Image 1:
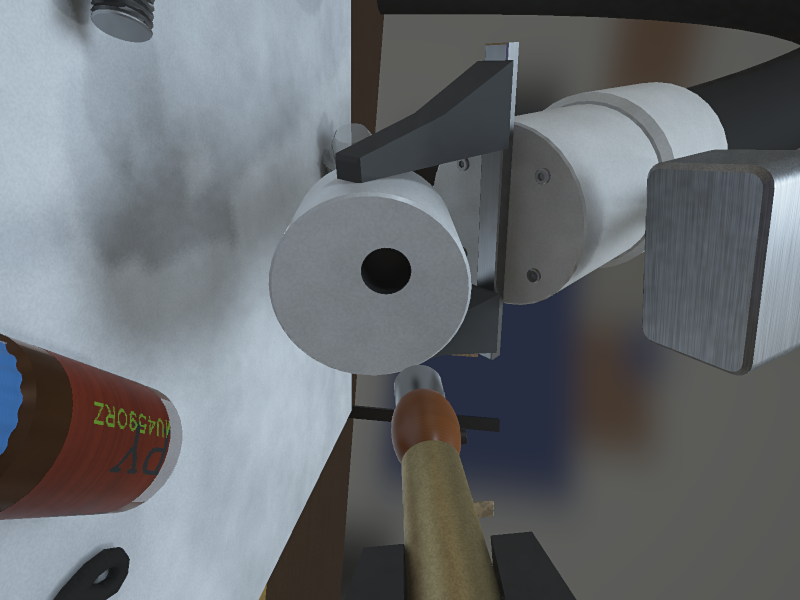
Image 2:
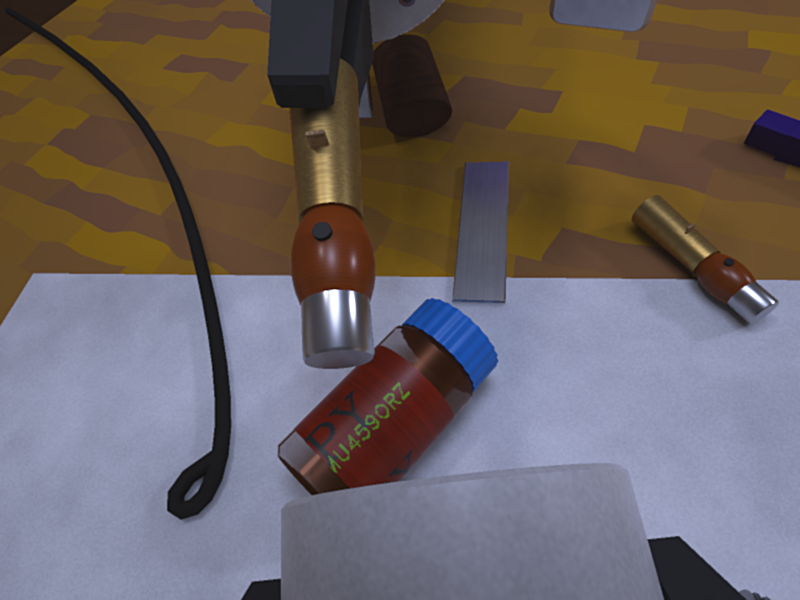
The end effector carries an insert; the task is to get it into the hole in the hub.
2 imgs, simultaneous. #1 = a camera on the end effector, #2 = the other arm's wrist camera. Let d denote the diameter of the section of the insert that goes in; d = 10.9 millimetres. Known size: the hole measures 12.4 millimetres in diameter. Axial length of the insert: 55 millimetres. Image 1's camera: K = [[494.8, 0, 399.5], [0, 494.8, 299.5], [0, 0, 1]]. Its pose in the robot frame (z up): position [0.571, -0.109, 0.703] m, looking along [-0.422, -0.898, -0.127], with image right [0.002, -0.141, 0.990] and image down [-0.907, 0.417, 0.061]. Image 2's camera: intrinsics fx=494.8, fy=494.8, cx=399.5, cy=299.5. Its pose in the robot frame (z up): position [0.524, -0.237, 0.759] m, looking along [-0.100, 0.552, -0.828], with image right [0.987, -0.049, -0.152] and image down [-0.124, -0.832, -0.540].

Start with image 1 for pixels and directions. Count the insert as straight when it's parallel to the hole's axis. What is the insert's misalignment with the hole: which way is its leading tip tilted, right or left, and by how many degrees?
Left, 2.3 degrees
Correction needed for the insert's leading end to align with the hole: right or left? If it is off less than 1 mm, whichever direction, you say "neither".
left
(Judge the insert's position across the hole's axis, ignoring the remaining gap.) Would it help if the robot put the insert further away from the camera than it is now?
No
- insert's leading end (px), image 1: [417, 383]
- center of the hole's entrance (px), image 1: [386, 271]
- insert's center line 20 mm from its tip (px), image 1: [427, 445]
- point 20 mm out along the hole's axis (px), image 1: [386, 309]
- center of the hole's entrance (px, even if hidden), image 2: [490, 481]
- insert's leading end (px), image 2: [339, 360]
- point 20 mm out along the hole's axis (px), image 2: [468, 350]
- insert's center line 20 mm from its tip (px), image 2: [332, 243]
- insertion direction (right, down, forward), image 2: [0.10, 0.91, -0.41]
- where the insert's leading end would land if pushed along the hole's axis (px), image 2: [346, 495]
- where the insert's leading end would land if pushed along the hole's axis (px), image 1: [413, 340]
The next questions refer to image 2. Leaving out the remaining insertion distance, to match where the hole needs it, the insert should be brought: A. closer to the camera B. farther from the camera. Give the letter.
B
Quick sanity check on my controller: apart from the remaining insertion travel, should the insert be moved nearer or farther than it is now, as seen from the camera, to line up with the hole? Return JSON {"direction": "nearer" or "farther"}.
{"direction": "farther"}
